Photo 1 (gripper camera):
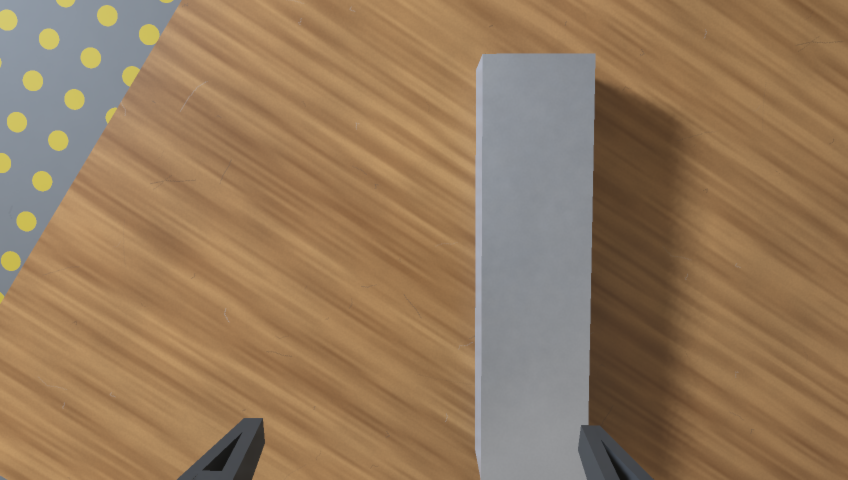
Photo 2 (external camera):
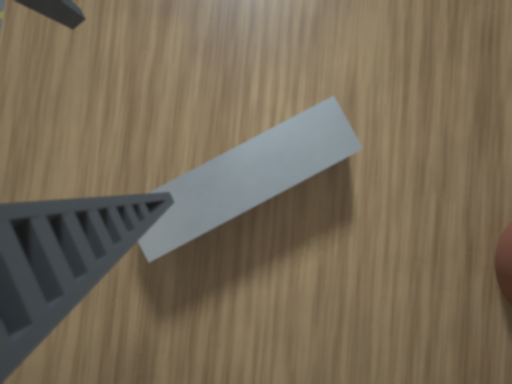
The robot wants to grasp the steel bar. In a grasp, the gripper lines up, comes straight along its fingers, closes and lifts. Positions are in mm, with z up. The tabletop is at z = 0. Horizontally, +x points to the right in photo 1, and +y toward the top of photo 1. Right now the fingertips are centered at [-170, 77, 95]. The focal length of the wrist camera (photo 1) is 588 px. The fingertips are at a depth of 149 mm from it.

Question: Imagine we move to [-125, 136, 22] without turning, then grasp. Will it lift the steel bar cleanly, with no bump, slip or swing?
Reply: No

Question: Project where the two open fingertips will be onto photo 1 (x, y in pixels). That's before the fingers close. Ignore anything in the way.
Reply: [437, 194] and [654, 199]

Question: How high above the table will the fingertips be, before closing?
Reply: 22 mm

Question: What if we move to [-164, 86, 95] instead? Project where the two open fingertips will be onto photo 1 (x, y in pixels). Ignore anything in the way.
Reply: [286, 395] and [603, 402]

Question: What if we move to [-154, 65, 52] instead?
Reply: [349, 413] and [594, 419]

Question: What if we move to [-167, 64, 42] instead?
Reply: [316, 405] and [548, 410]

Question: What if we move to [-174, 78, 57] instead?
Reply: [284, 380] and [536, 386]

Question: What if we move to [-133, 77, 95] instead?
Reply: [408, 430] and [724, 437]
